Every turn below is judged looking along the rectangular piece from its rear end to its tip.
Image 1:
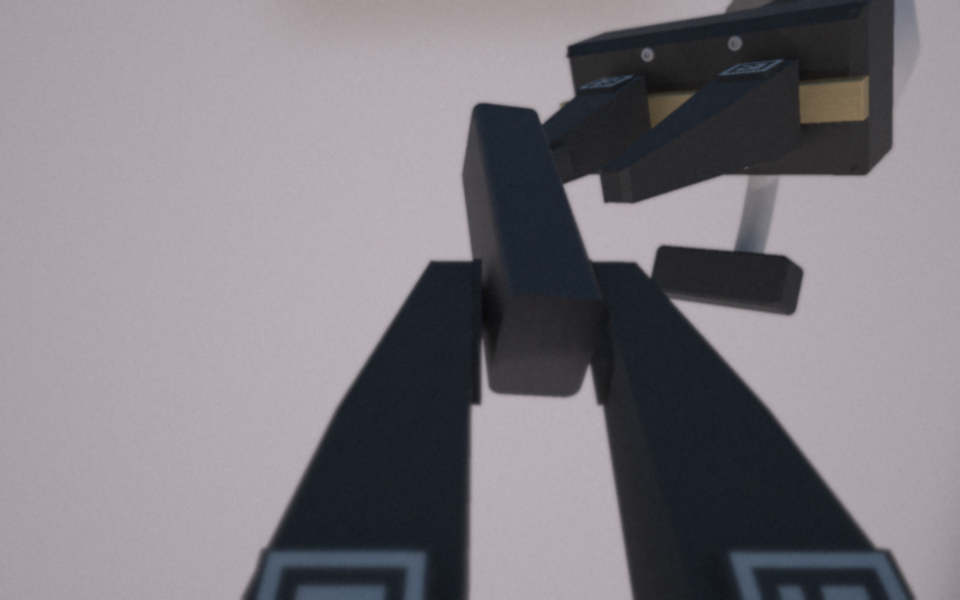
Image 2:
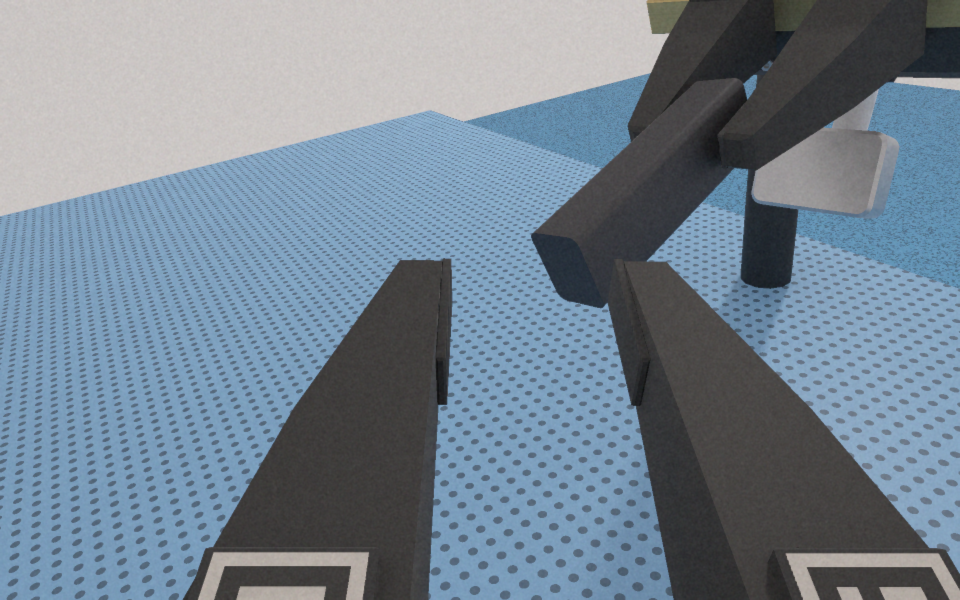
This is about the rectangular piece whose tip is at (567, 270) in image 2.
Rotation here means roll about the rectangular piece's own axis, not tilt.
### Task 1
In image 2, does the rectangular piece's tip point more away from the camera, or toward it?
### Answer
toward
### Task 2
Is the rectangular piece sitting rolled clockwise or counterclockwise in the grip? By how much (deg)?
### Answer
8.6° clockwise
